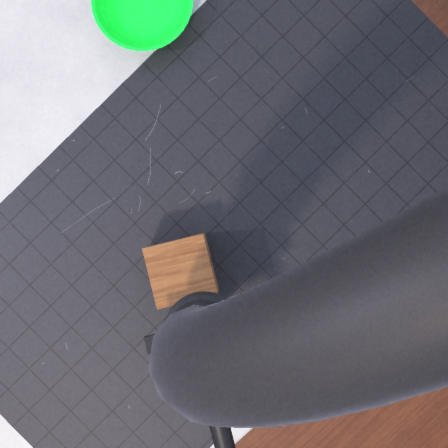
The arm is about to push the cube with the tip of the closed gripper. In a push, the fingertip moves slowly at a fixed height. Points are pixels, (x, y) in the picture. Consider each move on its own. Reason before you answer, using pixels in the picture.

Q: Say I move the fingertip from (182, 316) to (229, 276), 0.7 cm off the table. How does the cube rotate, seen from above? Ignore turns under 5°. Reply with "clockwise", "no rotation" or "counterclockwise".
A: Center of mass: (182, 269)
Looking along the push, its line passes 3.4 cm right of the center of mass.
Pushing on the right turns it counterclockwise.
Answer: counterclockwise

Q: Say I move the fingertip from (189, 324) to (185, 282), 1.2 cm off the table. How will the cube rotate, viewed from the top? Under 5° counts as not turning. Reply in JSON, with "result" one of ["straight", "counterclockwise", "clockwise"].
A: Center of mass: (182, 269)
Looking along the push, its line passes 0.1 cm right of the center of mass.
That leaves almost no lever to turn it.
Answer: {"result": "straight"}

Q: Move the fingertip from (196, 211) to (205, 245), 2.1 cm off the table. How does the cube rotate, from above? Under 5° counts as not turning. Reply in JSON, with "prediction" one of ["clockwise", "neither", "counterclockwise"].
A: Center of mass: (182, 269)
Looking along the push, its line passes 2.5 cm left of the center of mass.
Pushing on the left turns it clockwise.
Answer: {"prediction": "clockwise"}

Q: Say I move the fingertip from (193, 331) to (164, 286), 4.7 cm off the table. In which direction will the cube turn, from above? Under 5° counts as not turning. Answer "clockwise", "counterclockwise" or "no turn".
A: Center of mass: (182, 269)
Looking along the push, its line passes 1.9 cm left of the center of mass.
Pushing on the left turns it clockwise.
Answer: clockwise
